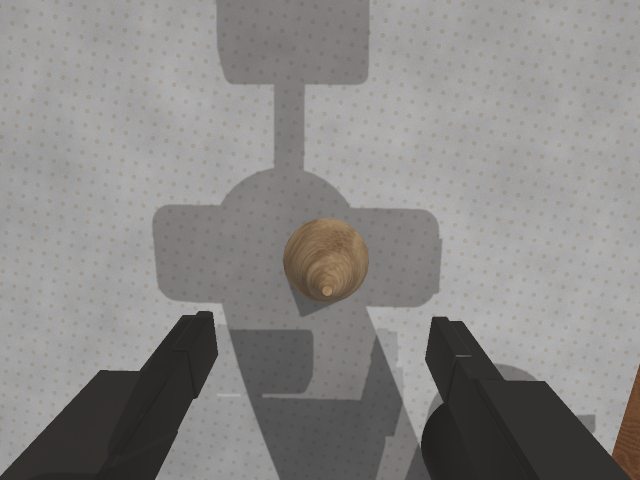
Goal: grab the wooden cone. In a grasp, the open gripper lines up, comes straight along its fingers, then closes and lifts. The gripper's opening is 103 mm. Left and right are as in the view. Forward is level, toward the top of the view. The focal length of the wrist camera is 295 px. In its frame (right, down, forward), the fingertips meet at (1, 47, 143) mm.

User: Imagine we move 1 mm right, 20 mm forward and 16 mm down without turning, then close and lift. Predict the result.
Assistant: It's held firmly, and lifts cleanly.

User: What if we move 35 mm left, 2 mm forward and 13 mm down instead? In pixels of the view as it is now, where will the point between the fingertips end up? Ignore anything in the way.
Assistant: (255, 321)

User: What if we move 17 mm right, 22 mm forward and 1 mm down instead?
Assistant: (355, 291)
